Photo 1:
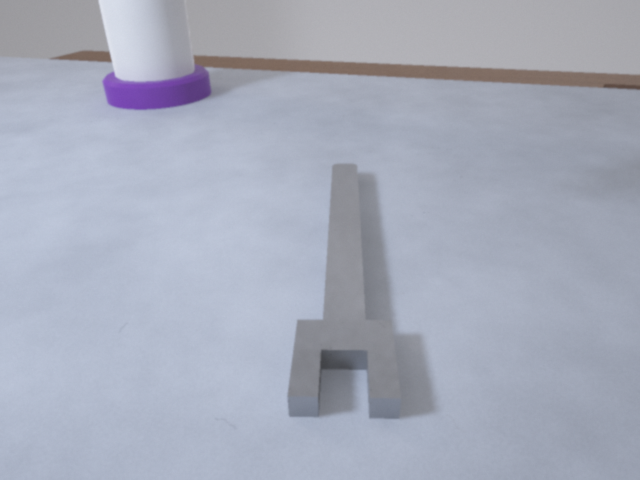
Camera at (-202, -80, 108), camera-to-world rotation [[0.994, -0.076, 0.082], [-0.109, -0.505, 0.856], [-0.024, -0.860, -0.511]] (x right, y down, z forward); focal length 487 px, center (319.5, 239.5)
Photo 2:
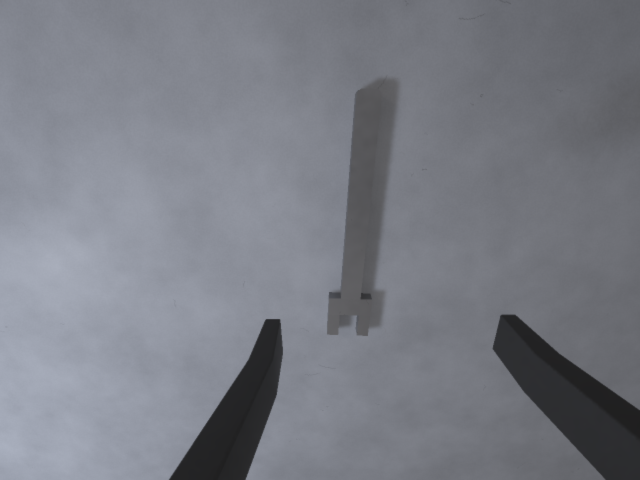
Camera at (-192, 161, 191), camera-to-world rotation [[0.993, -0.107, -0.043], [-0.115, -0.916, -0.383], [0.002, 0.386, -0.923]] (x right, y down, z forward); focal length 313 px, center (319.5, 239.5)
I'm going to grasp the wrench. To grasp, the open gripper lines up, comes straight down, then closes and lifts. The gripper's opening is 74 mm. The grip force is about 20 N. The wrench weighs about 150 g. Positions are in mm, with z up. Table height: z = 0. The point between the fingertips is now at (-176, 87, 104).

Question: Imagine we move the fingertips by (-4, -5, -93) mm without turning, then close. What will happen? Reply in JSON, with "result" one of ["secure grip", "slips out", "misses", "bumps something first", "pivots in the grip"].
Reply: {"result": "misses"}

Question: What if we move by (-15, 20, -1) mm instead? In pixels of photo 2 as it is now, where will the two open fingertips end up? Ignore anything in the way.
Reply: (226, 290) and (453, 286)

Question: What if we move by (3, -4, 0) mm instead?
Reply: (292, 343) and (504, 339)

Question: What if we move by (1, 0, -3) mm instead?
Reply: (284, 330) and (494, 327)

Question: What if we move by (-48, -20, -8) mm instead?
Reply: (173, 374) and (358, 371)

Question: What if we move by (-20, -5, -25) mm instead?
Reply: (244, 311) and (417, 308)

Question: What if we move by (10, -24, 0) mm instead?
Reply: (318, 385) and (516, 382)
